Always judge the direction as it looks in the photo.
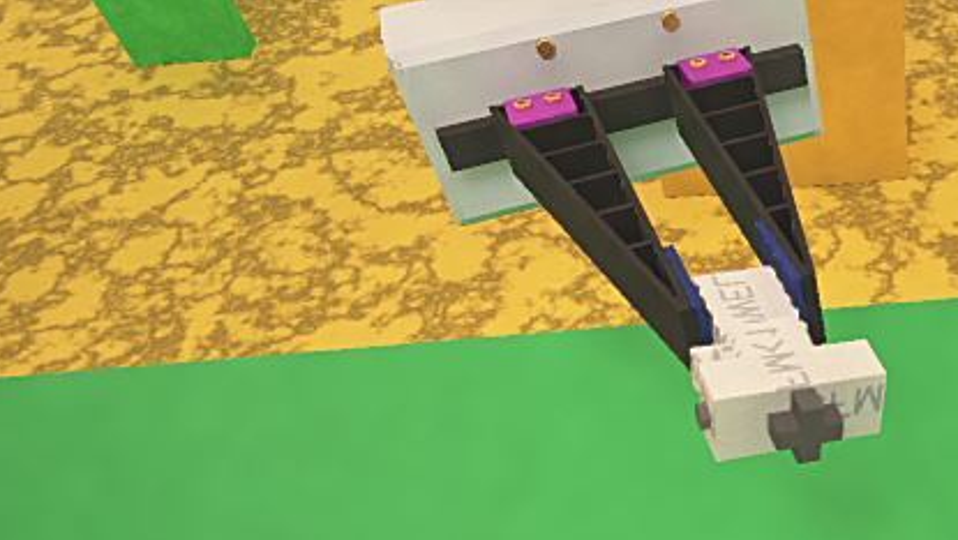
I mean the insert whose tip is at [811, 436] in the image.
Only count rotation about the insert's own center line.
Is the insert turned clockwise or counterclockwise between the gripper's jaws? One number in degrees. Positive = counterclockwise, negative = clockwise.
-10
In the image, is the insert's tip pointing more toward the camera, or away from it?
Toward
